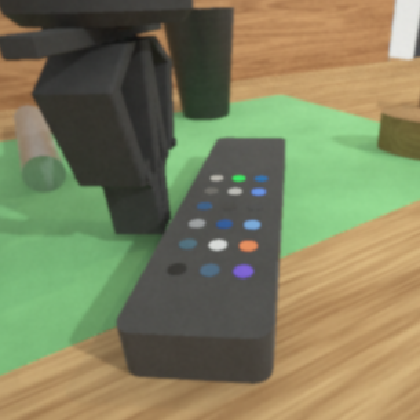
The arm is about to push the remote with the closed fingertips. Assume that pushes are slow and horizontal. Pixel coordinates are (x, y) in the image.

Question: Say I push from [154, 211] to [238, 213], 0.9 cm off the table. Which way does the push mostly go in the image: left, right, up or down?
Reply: right

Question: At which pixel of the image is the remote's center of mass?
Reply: [234, 212]

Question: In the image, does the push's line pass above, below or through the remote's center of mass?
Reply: Through it

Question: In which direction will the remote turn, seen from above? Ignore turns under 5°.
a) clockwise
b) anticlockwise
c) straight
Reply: c
